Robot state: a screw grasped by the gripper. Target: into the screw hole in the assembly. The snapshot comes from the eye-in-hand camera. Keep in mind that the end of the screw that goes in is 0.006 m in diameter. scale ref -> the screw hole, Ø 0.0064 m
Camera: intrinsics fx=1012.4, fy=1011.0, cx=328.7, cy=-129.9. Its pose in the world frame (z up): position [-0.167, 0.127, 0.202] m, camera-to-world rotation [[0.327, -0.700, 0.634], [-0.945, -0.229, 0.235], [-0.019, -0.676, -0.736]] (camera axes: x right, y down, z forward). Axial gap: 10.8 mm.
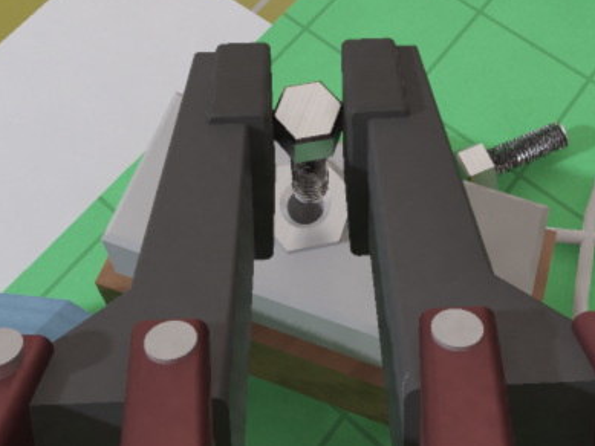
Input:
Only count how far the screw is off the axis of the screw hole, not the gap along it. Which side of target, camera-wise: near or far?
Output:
Near.
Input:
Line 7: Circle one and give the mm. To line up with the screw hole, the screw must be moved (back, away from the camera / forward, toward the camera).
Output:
Back, away from the camera, 2 mm
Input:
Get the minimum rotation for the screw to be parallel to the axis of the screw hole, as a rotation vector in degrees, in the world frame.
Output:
[-1, 0, 0]
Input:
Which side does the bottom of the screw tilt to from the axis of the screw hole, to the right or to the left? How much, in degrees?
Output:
Left, 1°
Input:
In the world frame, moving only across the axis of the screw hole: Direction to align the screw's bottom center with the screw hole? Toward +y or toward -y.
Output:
+y
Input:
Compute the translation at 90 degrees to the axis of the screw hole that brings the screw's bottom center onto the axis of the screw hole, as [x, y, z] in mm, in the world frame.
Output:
[1.6, 1.8, 0.0]
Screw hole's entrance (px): (305, 203)
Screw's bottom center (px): (310, 186)
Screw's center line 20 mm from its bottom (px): (308, 124)
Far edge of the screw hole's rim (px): (304, 185)
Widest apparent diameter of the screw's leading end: 37 px
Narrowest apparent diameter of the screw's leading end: 34 px
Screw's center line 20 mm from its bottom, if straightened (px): (305, 124)
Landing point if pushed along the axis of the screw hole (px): (312, 215)
